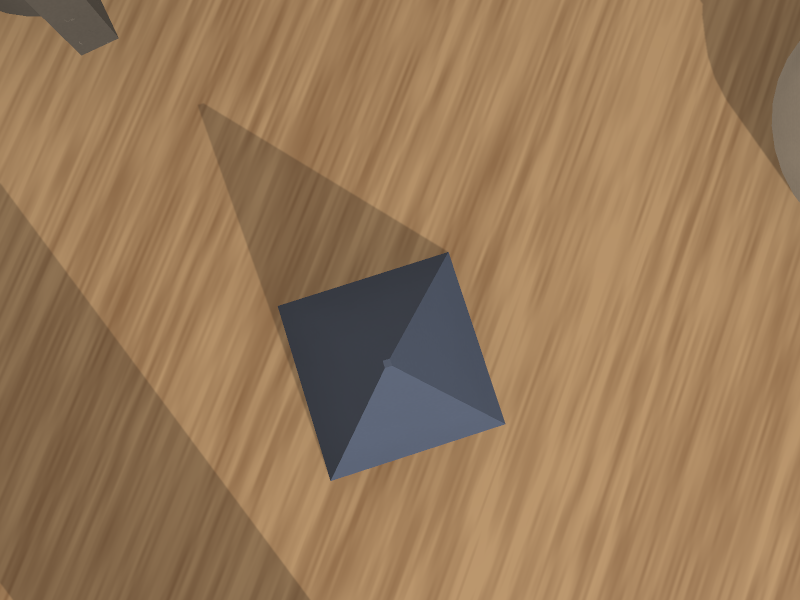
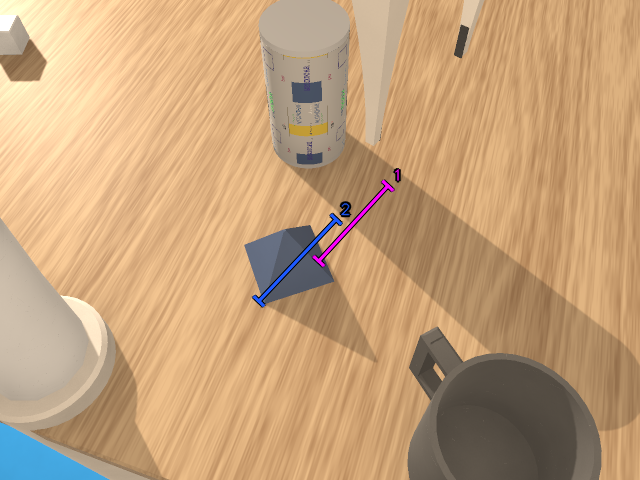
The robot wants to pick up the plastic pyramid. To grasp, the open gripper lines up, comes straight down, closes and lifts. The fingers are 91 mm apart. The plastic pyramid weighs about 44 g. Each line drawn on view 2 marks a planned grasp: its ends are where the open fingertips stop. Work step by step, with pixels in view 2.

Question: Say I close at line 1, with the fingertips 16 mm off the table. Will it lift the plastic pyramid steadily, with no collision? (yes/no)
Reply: Open fingertips: (318, 261) and (387, 185)
Way in: a finger hits the plastic pyramid at (313, 260).
Answer: no
